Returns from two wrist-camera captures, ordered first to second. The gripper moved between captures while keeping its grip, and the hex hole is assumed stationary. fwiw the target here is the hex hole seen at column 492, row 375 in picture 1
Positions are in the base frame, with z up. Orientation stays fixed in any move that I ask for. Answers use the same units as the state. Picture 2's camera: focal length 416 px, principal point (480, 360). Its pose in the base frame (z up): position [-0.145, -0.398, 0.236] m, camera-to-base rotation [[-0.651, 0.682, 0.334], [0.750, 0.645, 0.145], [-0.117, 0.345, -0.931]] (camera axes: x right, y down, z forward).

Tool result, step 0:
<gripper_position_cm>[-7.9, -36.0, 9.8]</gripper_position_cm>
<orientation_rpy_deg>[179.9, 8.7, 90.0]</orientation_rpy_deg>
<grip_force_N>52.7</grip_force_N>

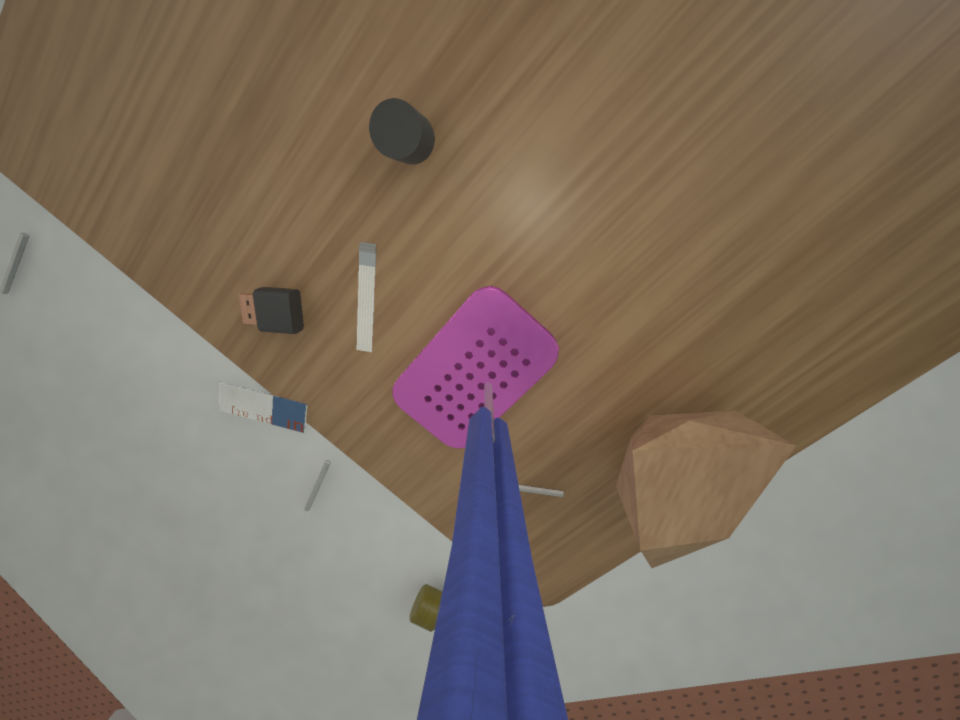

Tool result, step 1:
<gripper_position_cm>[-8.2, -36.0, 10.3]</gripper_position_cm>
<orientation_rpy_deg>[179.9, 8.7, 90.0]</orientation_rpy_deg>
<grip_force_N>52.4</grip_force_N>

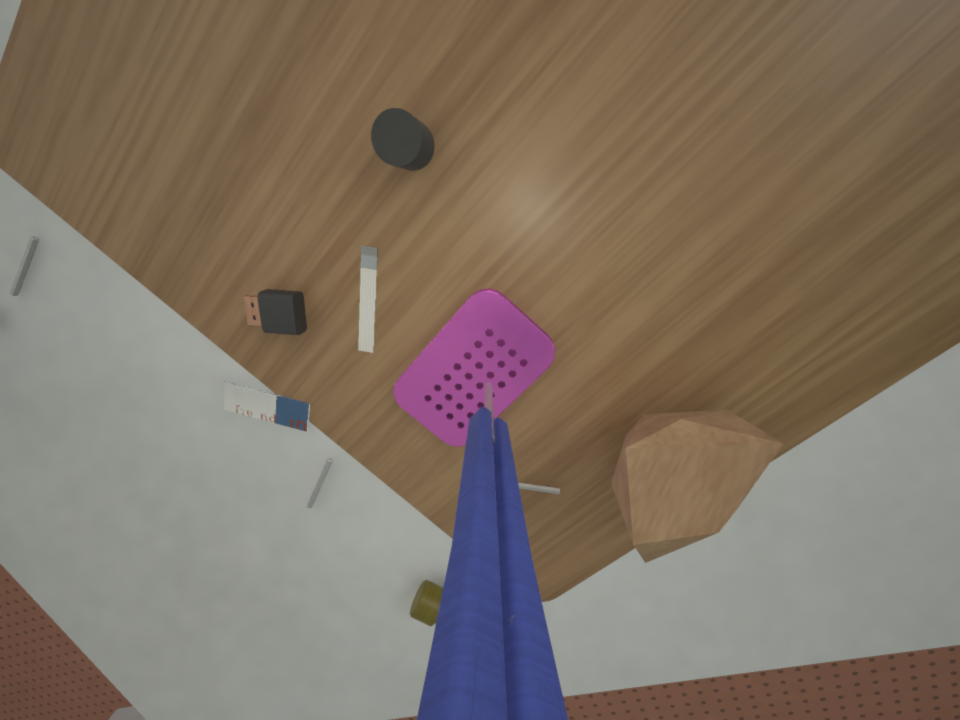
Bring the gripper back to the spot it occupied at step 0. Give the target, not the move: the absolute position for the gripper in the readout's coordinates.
[-7.9, -36.0, 9.8]
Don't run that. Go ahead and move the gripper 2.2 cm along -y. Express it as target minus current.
[0.0, -2.2, 0.0]
